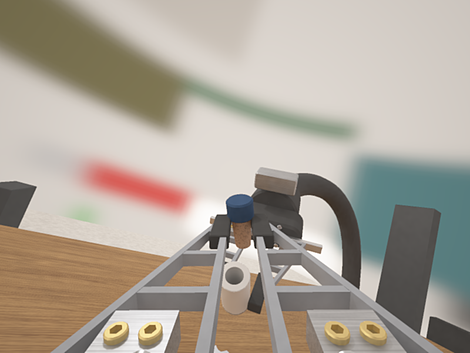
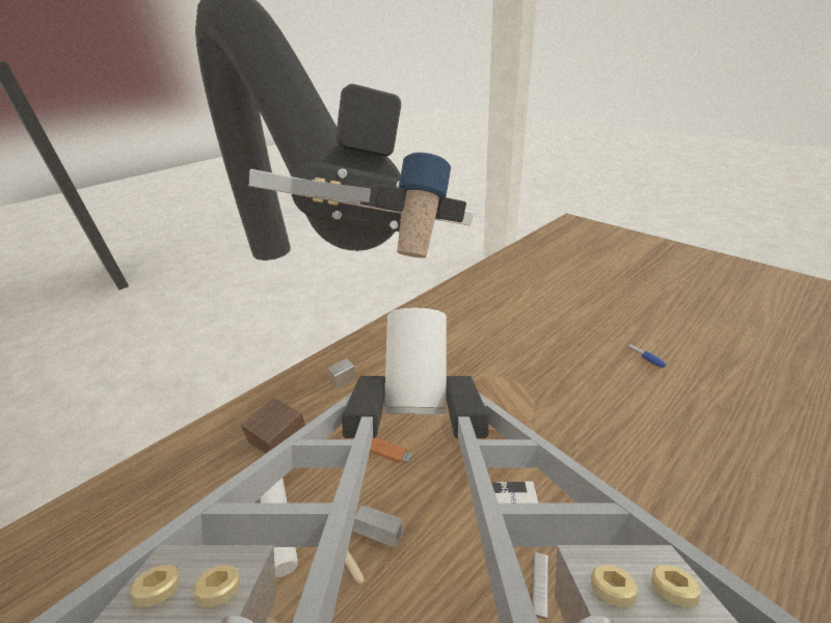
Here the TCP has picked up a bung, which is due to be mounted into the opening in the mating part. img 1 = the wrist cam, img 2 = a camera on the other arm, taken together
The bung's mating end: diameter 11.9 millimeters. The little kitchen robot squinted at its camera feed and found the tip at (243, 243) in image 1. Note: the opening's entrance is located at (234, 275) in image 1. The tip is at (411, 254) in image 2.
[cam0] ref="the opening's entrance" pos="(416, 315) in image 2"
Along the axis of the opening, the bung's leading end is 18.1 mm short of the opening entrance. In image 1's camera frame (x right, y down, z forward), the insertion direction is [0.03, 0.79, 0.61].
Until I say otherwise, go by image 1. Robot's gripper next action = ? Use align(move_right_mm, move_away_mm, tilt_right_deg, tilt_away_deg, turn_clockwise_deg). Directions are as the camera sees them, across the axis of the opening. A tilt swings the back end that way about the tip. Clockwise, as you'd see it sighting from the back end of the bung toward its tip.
align(-6.5, -11.4, 3, -16, 0)
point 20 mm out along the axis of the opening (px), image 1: (233, 258)
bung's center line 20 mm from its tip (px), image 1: (240, 217)
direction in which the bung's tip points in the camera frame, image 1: [0.09, 0.93, 0.36]
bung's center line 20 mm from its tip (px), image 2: (421, 197)
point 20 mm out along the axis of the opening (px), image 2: (417, 263)
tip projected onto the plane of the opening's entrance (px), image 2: (410, 305)
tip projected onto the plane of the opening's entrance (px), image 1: (243, 259)
